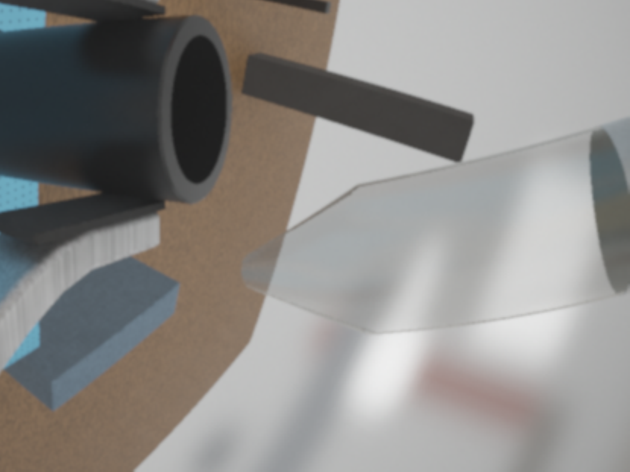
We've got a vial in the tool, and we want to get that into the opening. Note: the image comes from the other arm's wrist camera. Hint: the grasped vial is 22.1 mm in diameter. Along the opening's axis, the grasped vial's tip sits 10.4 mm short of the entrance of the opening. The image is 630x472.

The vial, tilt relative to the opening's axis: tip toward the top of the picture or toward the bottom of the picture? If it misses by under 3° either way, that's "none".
down
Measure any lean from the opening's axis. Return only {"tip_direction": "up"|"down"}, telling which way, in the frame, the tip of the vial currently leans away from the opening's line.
{"tip_direction": "down"}
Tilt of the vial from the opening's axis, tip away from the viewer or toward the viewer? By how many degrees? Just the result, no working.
12.7° away
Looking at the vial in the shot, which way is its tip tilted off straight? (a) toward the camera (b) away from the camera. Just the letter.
b
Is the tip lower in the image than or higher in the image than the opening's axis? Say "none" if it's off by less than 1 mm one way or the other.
lower
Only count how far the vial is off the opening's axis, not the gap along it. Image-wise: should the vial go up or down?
Up
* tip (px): [249, 270]
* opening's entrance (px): [202, 109]
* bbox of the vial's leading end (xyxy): [241, 254, 257, 287]
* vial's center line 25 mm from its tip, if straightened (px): [404, 288]
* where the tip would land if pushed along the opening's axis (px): [191, 261]
